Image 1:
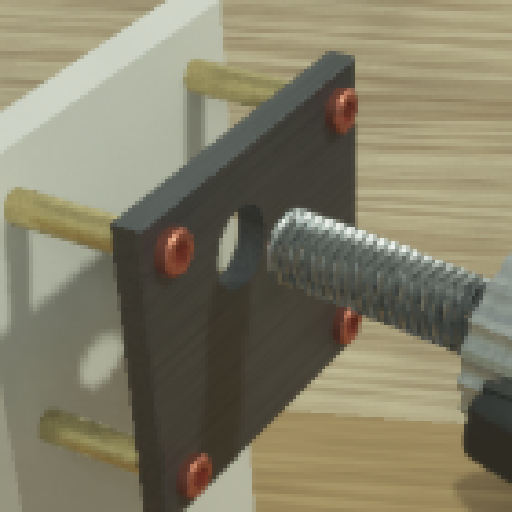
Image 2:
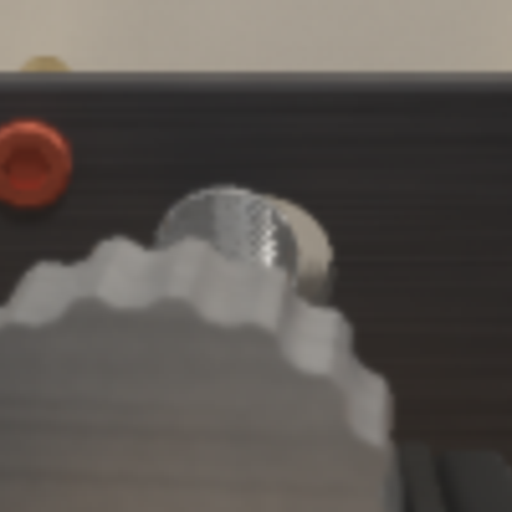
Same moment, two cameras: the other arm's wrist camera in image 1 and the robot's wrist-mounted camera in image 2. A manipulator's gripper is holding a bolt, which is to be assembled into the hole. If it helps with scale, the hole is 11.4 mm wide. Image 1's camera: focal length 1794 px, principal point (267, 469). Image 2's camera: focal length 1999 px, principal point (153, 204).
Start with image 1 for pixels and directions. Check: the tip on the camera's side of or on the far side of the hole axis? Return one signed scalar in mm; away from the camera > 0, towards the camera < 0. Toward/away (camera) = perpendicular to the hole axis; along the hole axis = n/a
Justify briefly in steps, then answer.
Image 1: tip at (288, 244), hole at (241, 247)
Image 2: tip at (227, 255), hole at (254, 273)
Let g be the gap along the axis, d the offset away from image 1's camera, and s the offset downward in image 1
s ≈ -2.0 mm
In image 1 it looks 5.6 mm out along the axis: 0.88 g + 0.48 d = 5.6
In image 2 it looks -1.6 mm across the axis (right is positive): 0.71 d - 0.71 s = -1.6
Solving: g = 8.7 mm, d = -4.3 mm
=> -4.3

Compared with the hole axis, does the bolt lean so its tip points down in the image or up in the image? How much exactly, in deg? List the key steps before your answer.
Tip at (288, 244)
30 mm back along its center line: (488, 322)
If it were straight, that would be at (505, 304)
The difference has a component of 21.3 px down in the image
At about 8.52 px/mm, that's 21.3 / 8.52 = 2.5 mm
Its tail end leans asin(2.5 / 30) = 5° that way, so its tip points up in the image
=> Up, 5 deg

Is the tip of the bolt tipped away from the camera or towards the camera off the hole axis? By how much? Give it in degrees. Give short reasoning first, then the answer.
If it were straight, the bolt would be seen about 63° from end-on
It's seen about 57° from end-on
Its tail end leans 63 - 57 = 6° towards the camera, so its tip points away from the camera
=> Away, 6 deg
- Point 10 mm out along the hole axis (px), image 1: (307, 266)
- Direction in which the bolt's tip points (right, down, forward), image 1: [-0.78, -0.37, 0.51]
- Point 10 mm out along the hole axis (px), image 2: (261, 320)
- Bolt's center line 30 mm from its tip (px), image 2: (173, 433)
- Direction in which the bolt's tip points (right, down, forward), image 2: [0.13, -0.29, 0.95]
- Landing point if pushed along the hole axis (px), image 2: (223, 217)
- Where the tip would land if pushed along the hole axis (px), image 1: (230, 228)
